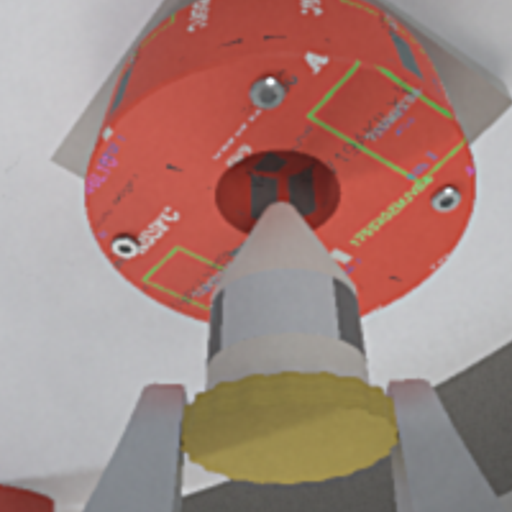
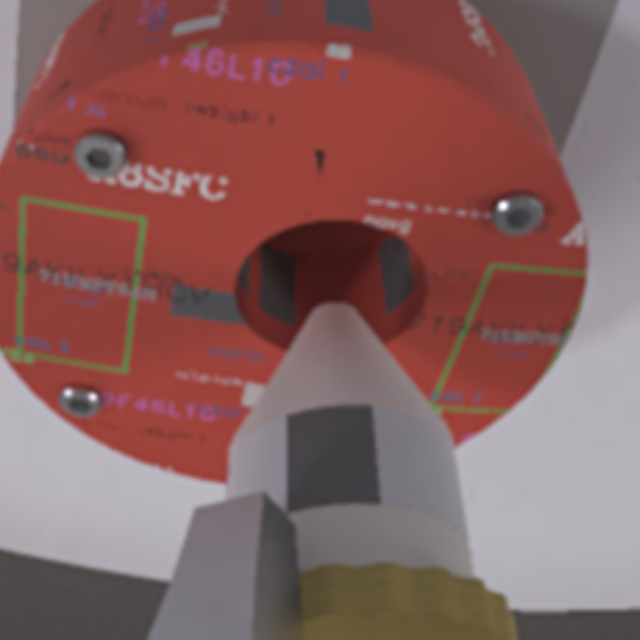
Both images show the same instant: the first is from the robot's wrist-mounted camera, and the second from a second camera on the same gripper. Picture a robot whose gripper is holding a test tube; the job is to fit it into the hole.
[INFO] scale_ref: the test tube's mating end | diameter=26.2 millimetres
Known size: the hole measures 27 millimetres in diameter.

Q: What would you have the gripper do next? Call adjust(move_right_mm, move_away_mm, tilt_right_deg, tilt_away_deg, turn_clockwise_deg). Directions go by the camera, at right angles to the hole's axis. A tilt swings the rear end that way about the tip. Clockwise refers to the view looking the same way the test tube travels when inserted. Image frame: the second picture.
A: adjust(-0.1, -0.3, 0, 0, 0)
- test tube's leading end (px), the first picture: (280, 213)
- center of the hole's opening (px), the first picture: (278, 197)
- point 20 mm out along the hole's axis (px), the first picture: (280, 269)
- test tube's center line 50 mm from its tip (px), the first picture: (289, 434)
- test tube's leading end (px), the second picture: (334, 319)
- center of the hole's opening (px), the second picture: (331, 293)
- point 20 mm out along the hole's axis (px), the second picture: (337, 403)
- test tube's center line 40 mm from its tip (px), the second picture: (348, 577)
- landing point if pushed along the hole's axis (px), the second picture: (332, 294)
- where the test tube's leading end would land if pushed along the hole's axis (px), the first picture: (279, 197)
